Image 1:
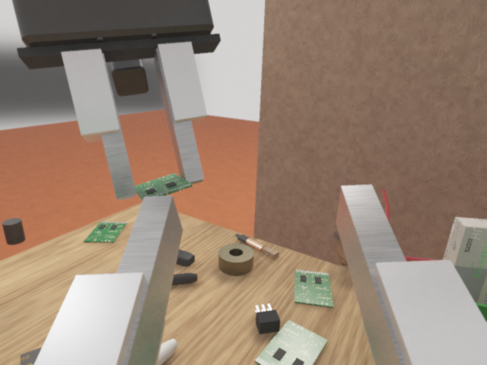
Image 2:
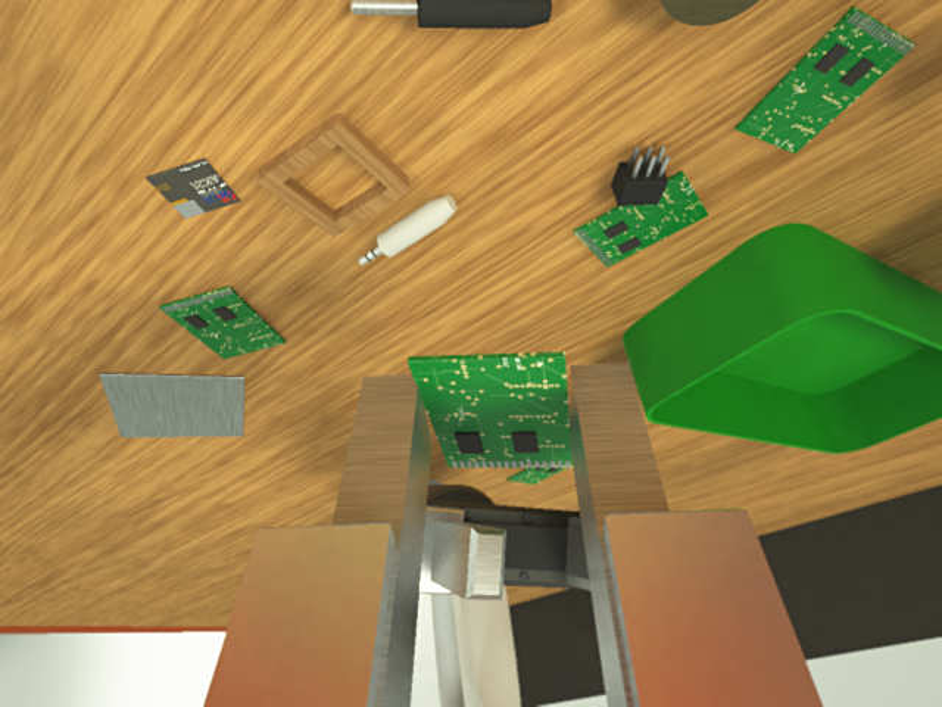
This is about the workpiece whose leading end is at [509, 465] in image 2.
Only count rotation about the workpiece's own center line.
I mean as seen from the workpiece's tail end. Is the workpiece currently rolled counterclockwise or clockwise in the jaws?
Clockwise
